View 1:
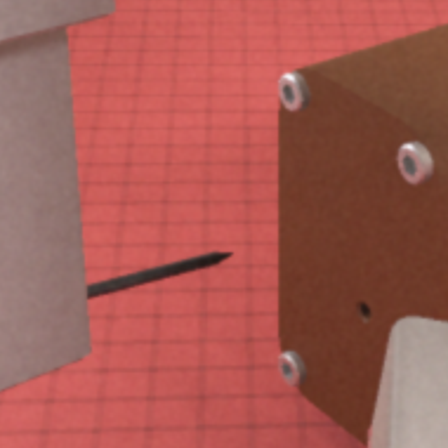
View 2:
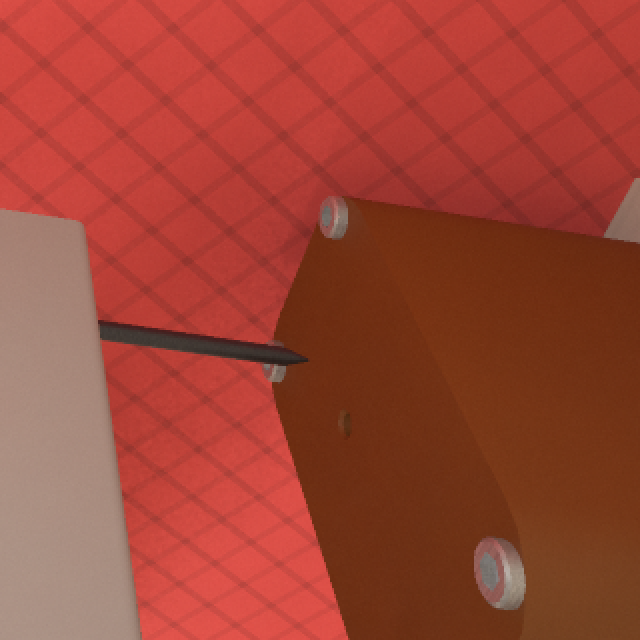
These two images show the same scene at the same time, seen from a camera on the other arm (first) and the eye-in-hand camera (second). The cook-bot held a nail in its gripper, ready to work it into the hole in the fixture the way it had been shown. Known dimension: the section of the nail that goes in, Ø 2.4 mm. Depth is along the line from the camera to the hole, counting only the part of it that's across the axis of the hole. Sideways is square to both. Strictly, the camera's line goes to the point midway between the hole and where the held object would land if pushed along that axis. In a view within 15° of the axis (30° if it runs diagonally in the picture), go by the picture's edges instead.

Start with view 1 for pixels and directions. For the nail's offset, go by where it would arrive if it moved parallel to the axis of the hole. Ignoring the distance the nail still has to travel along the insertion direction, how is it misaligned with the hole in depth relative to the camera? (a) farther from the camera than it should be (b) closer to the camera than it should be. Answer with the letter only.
a

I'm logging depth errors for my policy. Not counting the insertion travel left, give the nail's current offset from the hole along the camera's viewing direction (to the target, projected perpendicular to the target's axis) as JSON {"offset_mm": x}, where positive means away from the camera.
{"offset_mm": 10}

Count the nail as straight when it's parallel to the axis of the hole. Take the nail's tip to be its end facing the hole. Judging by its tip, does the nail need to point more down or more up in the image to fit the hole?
up

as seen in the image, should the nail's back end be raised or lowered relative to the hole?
it should be lowered.

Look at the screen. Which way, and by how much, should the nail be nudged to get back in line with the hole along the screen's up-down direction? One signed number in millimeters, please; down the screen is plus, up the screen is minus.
+18 mm

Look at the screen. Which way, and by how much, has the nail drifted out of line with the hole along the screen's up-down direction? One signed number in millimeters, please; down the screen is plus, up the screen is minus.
-18 mm

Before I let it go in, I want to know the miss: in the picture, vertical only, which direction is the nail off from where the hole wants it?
Up
